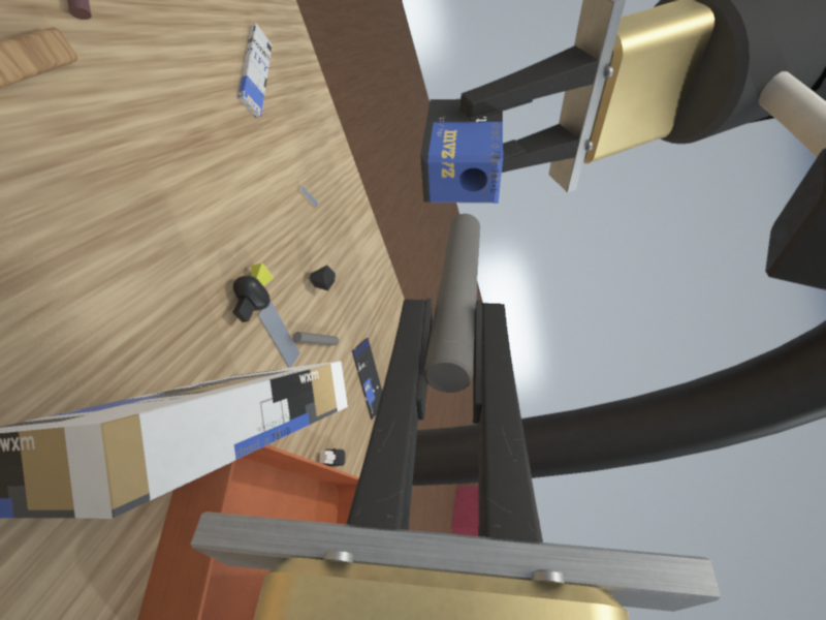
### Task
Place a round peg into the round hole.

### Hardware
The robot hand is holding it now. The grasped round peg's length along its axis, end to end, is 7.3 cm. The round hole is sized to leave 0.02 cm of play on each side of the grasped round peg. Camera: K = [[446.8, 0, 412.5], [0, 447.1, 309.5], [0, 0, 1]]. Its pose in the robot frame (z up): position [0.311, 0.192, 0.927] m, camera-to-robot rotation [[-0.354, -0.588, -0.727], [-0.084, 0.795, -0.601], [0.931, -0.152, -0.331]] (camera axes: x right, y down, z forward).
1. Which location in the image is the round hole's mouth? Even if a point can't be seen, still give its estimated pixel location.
(473, 180)

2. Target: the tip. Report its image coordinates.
(464, 226)

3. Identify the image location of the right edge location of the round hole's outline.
(487, 180)

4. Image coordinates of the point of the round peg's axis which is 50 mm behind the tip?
(454, 314)

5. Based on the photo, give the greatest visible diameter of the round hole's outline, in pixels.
29 px

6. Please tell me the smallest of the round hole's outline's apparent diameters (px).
24 px

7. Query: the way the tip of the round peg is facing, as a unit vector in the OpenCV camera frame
[0.14, -0.60, 0.78]

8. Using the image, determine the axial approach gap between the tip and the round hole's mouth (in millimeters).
27.1 mm

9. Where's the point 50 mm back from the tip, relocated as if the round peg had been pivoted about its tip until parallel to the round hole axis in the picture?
(457, 347)

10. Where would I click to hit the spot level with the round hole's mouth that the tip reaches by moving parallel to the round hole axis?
(468, 178)

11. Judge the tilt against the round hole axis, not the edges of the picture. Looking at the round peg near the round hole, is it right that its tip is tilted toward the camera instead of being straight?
No

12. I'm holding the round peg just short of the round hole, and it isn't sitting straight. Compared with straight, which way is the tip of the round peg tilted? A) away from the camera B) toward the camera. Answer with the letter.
A

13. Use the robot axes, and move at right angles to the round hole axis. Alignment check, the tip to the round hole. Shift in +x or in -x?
-x

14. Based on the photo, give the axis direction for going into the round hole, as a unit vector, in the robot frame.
[0.00, -1.00, 0.03]

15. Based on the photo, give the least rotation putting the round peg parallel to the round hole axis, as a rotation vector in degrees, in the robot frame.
[-4, 0, 15]

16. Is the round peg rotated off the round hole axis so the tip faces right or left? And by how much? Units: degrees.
right, 1°

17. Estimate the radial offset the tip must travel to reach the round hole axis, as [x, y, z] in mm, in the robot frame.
[-1.2, 0.1, 1.7]

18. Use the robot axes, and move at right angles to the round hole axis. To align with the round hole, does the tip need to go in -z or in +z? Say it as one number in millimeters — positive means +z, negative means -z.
1.7
